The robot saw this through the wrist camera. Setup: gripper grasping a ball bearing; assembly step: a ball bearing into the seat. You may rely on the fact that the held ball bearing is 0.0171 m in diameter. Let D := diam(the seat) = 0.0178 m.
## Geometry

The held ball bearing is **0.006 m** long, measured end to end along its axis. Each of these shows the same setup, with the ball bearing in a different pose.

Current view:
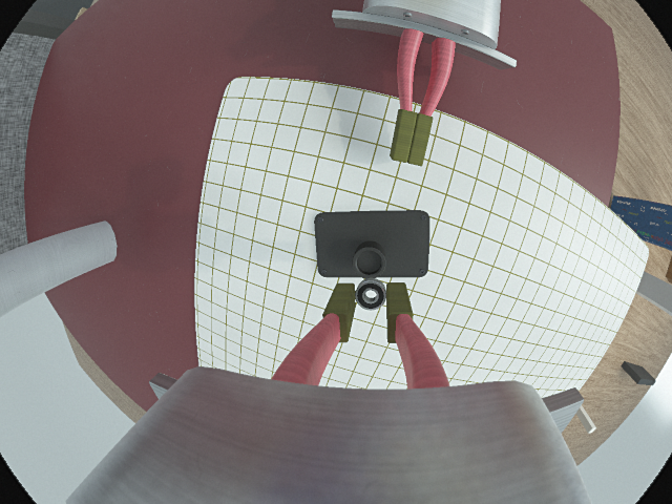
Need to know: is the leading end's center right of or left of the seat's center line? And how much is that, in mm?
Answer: 3 mm right
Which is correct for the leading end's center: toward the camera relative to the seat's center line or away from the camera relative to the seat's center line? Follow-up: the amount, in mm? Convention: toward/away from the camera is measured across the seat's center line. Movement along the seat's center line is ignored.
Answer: 4 mm away
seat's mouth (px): (369, 263)
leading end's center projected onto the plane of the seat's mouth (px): (373, 268)
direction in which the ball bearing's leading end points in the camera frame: [0.20, -0.16, 0.97]

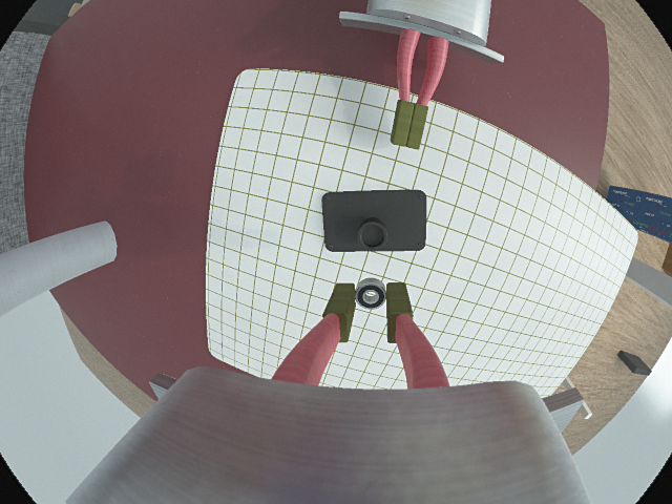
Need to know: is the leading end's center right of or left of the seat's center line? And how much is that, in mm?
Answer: 1 mm right
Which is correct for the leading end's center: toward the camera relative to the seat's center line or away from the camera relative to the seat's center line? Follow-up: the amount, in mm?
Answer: 14 mm away
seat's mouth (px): (372, 236)
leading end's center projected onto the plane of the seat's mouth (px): (373, 254)
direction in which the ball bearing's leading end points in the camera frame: [0.15, -0.35, 0.92]

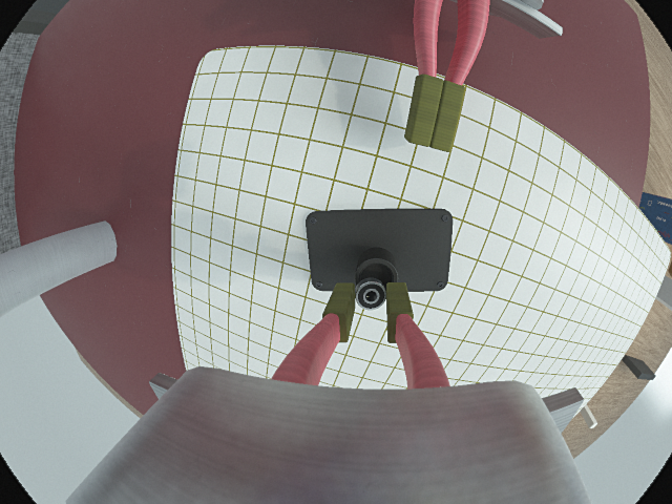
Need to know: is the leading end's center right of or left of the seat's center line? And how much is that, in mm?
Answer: 3 mm left
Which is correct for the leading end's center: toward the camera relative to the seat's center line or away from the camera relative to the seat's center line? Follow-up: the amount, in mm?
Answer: 7 mm away
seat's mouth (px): (376, 279)
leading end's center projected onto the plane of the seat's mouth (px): (370, 290)
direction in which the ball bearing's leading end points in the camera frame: [0.01, -0.24, 0.97]

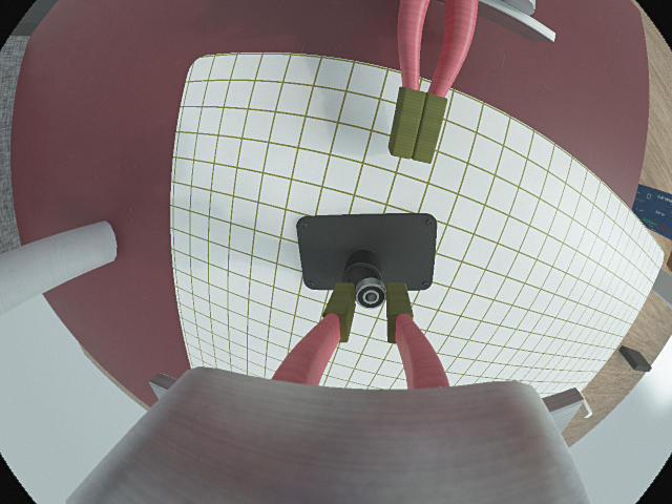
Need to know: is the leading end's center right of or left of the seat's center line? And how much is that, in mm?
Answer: 5 mm right
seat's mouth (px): (362, 281)
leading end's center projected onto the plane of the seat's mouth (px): (371, 282)
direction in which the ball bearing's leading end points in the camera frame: [0.06, -0.43, 0.90]

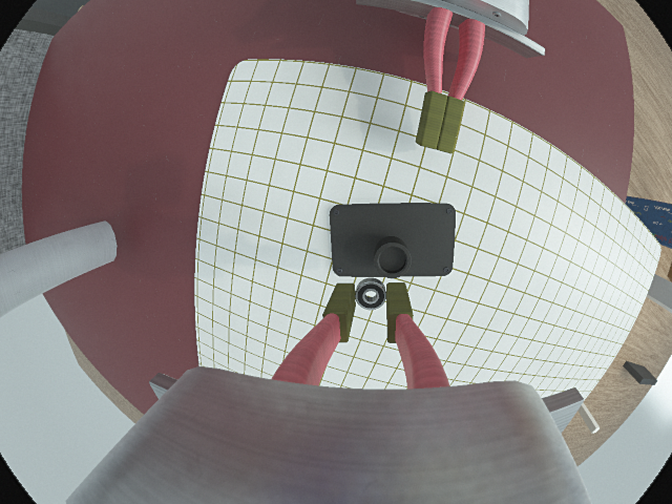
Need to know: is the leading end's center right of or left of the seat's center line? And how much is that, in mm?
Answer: 14 mm left
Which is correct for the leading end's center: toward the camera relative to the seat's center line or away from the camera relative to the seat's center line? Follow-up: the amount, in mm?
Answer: 10 mm away
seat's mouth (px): (392, 261)
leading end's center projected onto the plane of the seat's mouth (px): (372, 275)
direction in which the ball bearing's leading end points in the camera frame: [0.13, -0.25, 0.96]

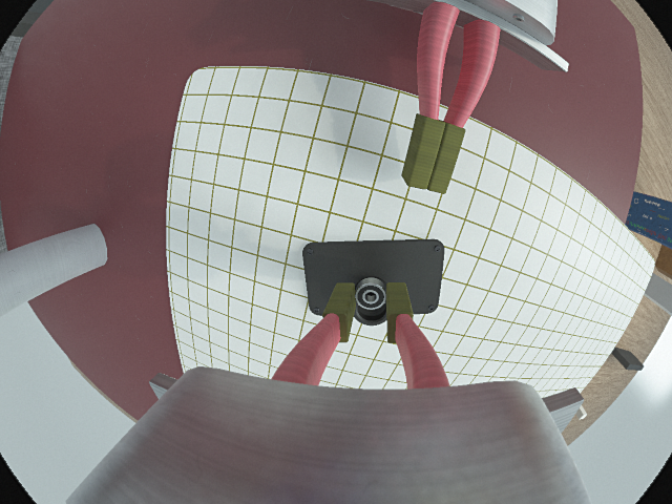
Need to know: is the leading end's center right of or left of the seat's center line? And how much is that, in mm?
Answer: 0 mm
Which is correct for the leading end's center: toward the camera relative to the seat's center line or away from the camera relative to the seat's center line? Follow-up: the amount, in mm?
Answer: 14 mm toward
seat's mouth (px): (372, 309)
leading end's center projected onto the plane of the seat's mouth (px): (371, 289)
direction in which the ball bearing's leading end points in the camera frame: [0.16, -0.38, 0.91]

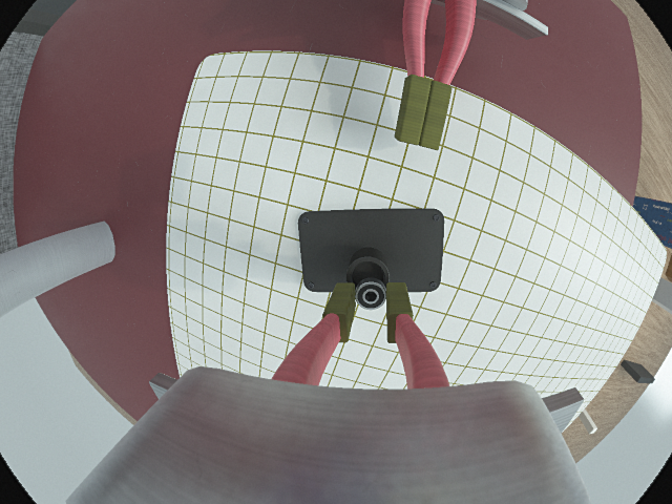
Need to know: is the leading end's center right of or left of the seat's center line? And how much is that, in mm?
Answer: 2 mm right
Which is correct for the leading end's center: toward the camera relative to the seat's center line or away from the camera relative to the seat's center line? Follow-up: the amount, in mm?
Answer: 8 mm away
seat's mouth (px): (367, 278)
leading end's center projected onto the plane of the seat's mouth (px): (370, 290)
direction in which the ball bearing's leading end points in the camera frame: [0.13, -0.28, 0.95]

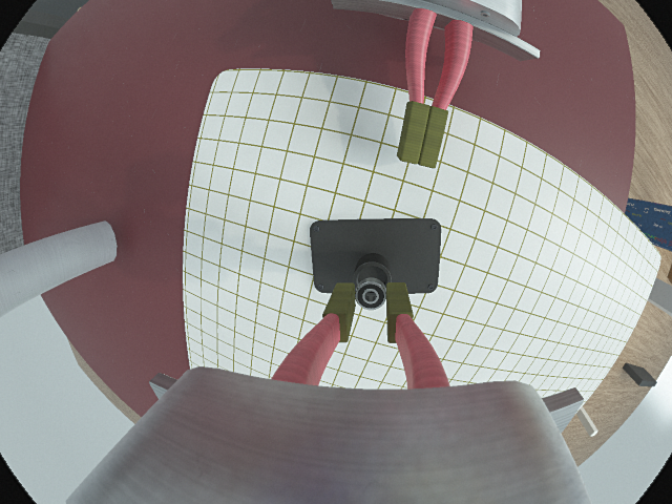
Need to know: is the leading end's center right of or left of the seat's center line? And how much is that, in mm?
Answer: 0 mm
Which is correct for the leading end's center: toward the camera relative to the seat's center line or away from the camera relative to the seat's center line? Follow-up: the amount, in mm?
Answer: 0 mm
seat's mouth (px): (372, 280)
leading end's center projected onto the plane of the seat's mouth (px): (372, 280)
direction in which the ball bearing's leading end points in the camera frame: [0.17, -0.26, 0.95]
